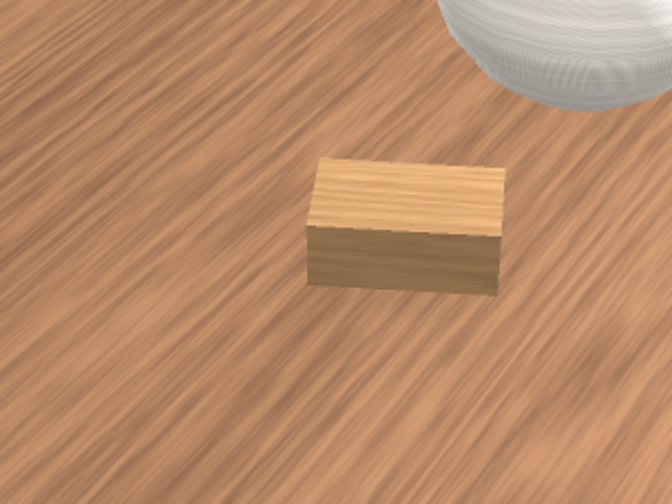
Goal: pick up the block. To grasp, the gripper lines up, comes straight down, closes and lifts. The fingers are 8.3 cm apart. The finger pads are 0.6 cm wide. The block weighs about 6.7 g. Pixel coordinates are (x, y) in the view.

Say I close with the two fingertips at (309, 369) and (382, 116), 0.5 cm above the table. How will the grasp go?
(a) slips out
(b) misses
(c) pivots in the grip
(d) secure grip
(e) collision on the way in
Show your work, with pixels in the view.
Way in: clear.
The fingers overlap it by 0.9 cm from their tips.
Width at the pads: 2.2 cm
Once gripped, the pads press on it head-on.
Weight: about 6.7 g
Center of mass: (407, 226), 1.1 cm horizontally from the middle of where it's gripped
The pads can hold that.
Answer: d
